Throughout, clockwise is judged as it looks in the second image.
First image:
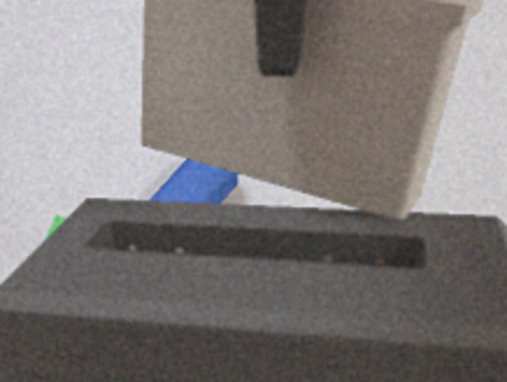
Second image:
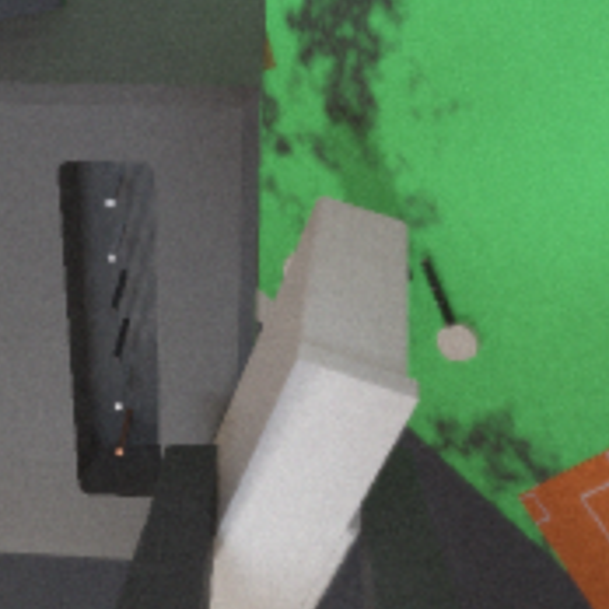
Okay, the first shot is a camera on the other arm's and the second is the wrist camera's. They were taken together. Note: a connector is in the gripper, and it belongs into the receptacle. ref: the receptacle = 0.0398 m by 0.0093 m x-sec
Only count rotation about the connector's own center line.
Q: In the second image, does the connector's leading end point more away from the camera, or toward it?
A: Away

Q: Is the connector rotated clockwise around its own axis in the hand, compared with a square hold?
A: Yes

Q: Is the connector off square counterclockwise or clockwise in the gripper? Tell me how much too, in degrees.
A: Clockwise, 19°
